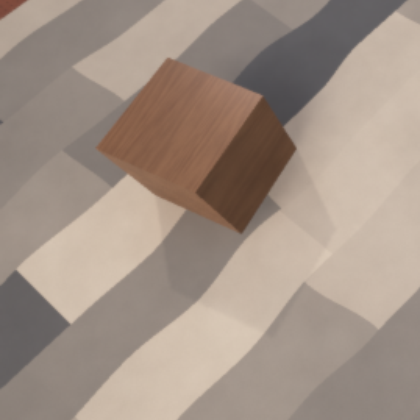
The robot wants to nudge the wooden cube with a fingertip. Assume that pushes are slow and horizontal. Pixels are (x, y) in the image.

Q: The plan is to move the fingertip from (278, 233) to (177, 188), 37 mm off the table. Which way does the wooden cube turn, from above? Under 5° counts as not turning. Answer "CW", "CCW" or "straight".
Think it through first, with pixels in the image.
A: In the image, it goes mostly left.
The center of mass is at (205, 148). Projected to the push's height, it's at (201, 143).
The push's line passes below the center of mass.
Pushing left, below the center of mass, turns it clockwise.
Answer: CW
